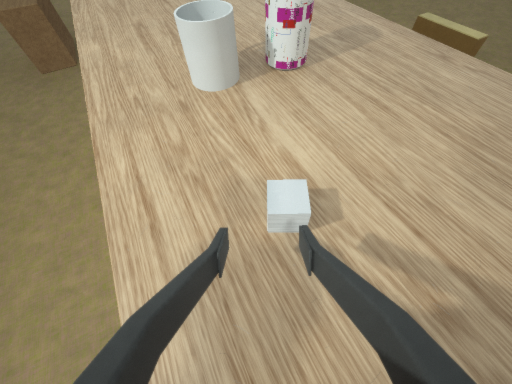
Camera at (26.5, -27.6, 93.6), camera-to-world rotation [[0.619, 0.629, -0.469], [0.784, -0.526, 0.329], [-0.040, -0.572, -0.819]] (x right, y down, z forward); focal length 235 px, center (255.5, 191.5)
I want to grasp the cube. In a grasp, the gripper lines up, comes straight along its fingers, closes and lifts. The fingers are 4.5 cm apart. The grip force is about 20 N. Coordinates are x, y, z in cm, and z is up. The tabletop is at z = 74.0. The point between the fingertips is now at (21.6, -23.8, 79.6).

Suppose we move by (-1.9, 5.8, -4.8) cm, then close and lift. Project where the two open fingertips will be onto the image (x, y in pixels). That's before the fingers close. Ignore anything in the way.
(275, 207) and (324, 205)

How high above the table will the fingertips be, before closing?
0.8 cm

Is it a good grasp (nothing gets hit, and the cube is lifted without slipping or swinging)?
No

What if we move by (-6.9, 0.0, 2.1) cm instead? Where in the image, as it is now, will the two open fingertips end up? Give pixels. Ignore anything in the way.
(169, 155) and (233, 153)

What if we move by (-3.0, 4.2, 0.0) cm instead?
(252, 176) and (311, 174)
